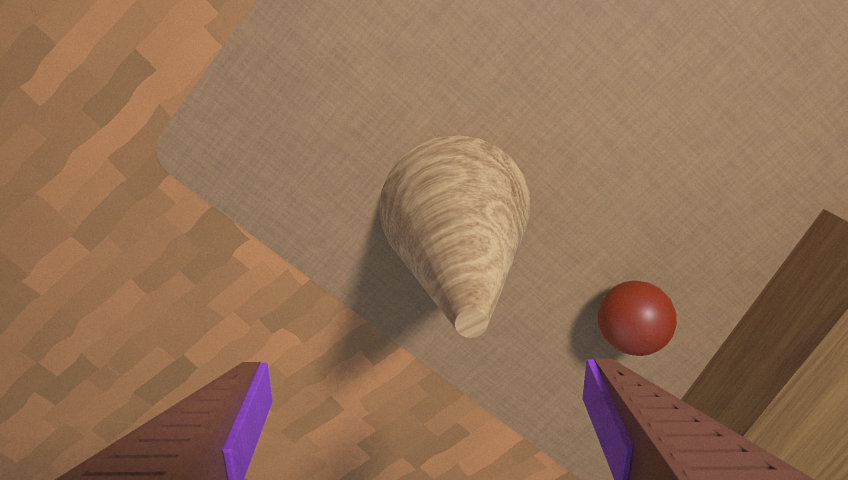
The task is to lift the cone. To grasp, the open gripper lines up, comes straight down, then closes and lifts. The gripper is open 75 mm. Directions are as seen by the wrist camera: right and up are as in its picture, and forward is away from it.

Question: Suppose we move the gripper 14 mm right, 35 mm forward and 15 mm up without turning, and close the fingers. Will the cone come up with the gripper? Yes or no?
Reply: Yes

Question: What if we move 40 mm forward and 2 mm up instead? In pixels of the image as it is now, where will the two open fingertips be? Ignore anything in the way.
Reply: (303, 343) and (549, 341)

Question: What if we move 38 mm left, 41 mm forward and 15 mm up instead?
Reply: (183, 301) and (426, 299)
